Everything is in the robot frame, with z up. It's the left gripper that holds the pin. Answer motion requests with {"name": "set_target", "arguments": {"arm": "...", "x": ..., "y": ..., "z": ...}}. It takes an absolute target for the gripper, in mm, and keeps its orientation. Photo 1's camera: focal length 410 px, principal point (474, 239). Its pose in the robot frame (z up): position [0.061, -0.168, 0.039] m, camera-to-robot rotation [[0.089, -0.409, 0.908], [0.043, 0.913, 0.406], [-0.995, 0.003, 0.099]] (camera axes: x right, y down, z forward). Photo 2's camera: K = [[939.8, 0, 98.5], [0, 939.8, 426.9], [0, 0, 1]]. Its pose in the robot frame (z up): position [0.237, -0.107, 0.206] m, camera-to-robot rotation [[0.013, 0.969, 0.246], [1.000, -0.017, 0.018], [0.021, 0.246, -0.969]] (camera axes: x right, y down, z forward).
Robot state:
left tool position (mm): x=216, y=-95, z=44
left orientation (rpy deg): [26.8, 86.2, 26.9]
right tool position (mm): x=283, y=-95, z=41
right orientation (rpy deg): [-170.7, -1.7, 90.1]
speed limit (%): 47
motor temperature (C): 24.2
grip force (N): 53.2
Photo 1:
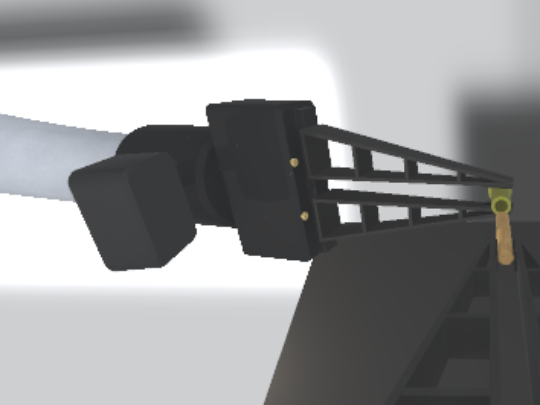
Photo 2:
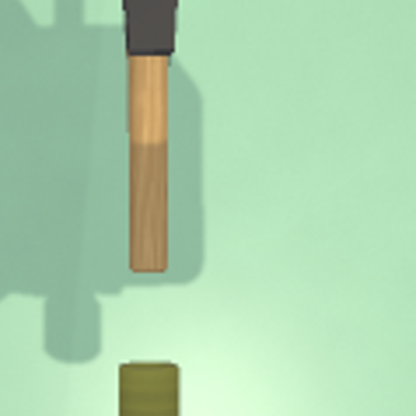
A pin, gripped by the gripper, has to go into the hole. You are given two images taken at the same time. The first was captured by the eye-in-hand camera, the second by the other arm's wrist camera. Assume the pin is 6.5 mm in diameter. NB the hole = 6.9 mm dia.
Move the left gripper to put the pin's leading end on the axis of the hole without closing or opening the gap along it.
{"name": "set_target", "arguments": {"arm": "left", "x": 216, "y": -95, "z": 44}}
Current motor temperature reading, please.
24.2 C
